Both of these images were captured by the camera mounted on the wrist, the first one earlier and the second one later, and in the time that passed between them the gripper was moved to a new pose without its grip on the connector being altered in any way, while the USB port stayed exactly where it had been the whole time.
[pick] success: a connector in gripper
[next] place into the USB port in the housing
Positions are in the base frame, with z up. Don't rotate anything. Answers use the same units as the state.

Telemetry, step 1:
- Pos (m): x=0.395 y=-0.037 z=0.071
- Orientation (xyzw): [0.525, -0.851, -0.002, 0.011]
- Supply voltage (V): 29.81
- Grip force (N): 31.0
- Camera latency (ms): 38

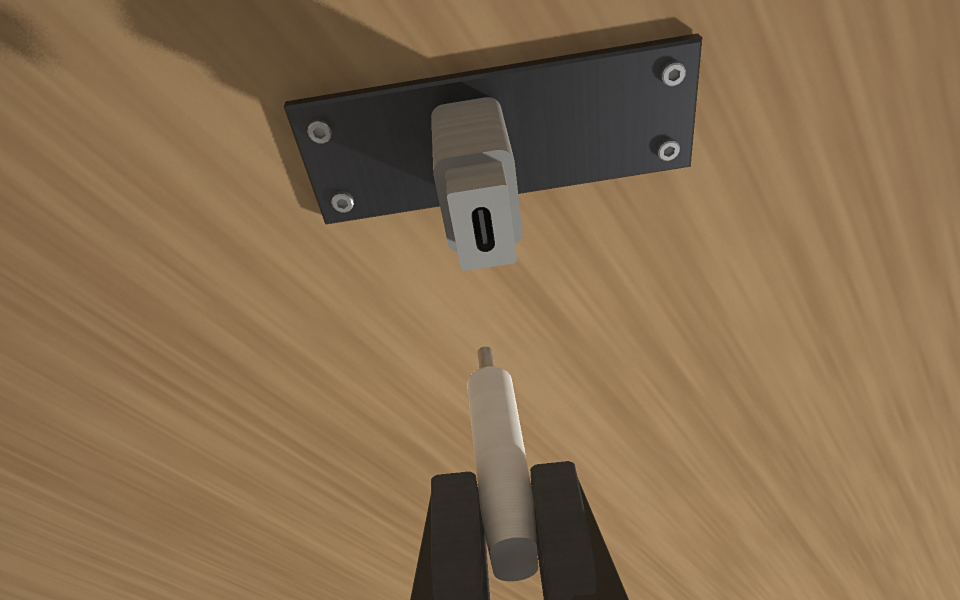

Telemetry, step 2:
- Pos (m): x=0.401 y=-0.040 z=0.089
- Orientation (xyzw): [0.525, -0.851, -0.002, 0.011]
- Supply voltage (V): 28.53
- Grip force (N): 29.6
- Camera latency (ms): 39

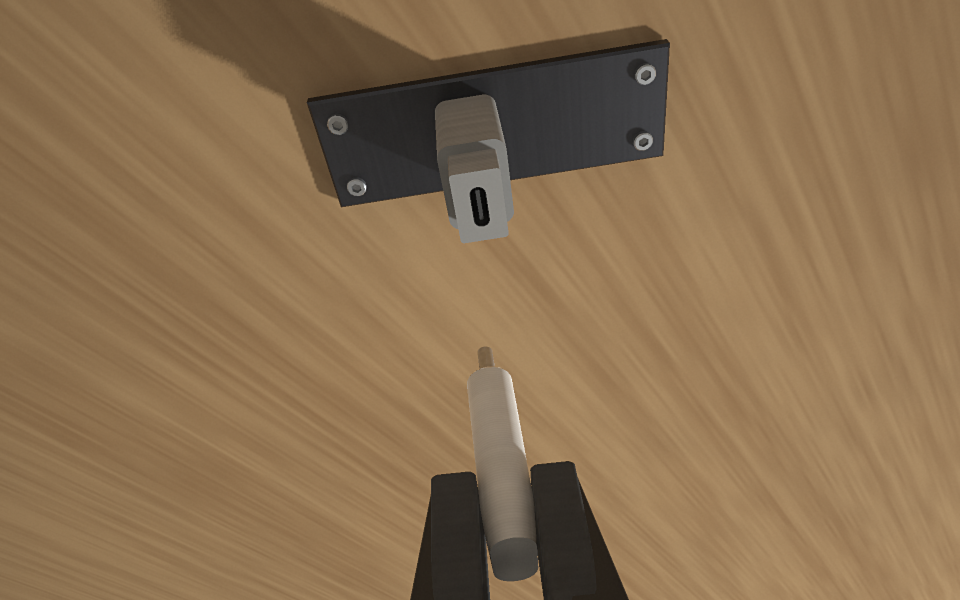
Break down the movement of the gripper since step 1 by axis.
x=0.006 y=-0.003 z=0.018
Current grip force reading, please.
29.6 N
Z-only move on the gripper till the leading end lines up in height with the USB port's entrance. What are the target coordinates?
x=0.401 y=-0.040 z=0.060
